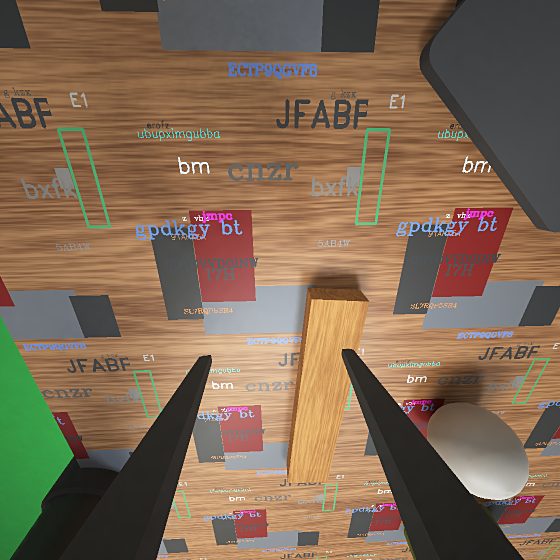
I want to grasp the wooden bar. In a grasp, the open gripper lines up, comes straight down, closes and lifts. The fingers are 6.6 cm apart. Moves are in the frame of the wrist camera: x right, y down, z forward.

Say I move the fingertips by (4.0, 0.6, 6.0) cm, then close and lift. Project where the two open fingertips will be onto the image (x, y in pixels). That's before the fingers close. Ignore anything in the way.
(286, 339) and (373, 335)

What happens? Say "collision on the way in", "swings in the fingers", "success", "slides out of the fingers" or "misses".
success
